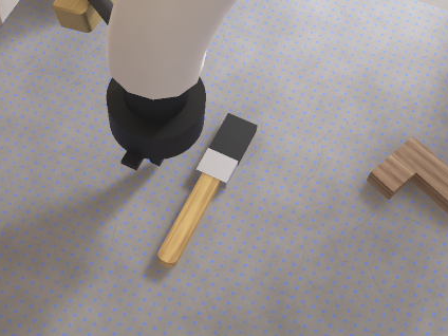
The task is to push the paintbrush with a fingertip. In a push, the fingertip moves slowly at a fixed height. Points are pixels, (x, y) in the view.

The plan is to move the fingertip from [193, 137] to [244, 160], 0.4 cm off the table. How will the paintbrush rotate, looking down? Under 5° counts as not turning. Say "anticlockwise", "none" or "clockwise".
clockwise
